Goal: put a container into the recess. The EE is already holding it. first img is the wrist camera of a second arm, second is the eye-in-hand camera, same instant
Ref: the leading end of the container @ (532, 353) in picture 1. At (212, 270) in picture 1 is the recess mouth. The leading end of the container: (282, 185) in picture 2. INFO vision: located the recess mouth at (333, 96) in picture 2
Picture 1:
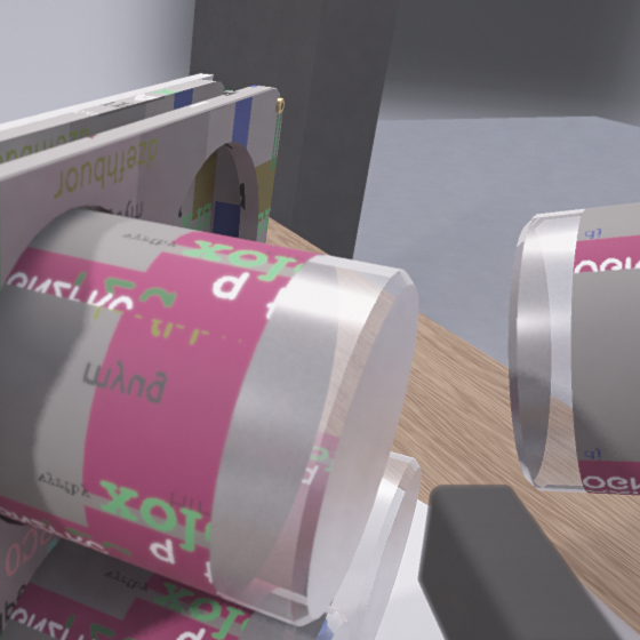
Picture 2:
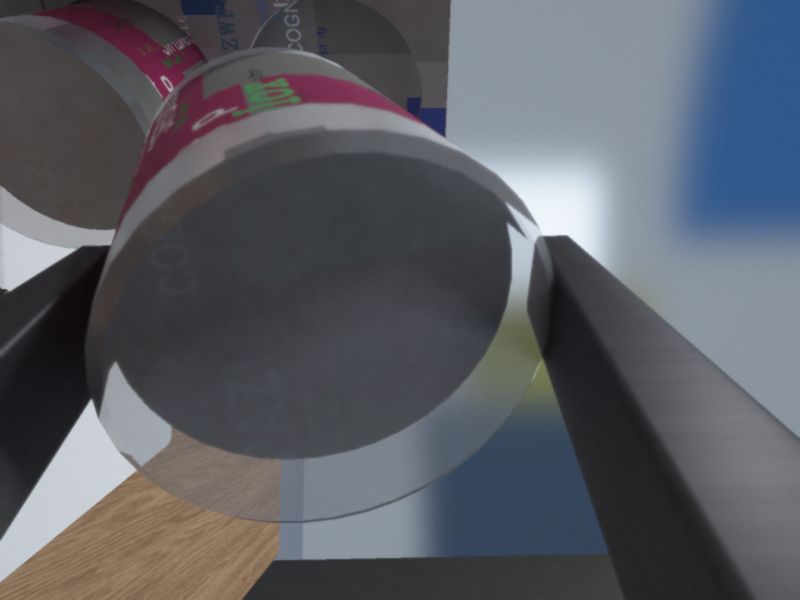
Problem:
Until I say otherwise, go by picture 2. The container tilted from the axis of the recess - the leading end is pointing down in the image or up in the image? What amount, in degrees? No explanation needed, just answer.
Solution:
down, 2°

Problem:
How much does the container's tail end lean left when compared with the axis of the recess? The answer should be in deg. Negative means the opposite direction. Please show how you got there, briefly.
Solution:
Leading end at (282, 185)
50 mm back along its center line: (317, 275)
If it were straight, that would be at (232, 290)
The difference has a component of 83.2 px right
At about 5.6 px/mm, that's 83.2 / 5.6 = 14.9 mm
Its tail end leans asin(14.9 / 50) = 17° that way, so its leading end points left
Answer: -17

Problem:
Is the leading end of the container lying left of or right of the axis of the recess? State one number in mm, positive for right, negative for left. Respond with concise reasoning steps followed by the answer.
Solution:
Leading end at (282, 185), recess at (333, 96)
Gap along the axis ≈ 81.2 mm
Pushed straight in, it lands at (320, 105)
Its miss has a component of 13.8 px left
Scale that way ≈ 2.63 px/mm
Offset = 13.8 / 2.63 = 5.2 mm
Answer: -5.2

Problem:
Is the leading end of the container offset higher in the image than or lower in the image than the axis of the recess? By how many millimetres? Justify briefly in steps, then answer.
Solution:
Leading end at (282, 185), recess at (333, 96)
Gap along the axis ≈ 81.2 mm
Pushed straight in, it lands at (320, 105)
Its miss has a component of 8.2 px down in the image
Scale that way ≈ 2.75 px/mm
Offset = 8.2 / 2.75 = 3.0 mm
Answer: lower, 3.0 mm

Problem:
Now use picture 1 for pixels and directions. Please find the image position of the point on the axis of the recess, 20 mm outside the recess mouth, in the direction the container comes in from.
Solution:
(283, 284)

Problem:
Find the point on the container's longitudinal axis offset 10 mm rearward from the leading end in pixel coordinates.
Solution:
(580, 352)

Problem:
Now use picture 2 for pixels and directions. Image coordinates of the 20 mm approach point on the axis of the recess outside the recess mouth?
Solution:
(327, 110)

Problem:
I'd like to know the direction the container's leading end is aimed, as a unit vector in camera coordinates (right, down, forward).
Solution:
[-0.32, -0.51, 0.80]

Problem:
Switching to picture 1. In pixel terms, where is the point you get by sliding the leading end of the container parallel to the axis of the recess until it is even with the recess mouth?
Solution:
(214, 285)
